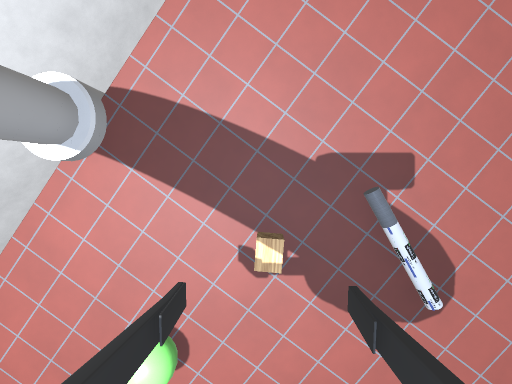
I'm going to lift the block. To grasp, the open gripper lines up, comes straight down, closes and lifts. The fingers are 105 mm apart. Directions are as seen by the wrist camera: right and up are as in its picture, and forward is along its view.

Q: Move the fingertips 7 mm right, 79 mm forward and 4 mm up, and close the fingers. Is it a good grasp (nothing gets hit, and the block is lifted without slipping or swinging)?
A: No
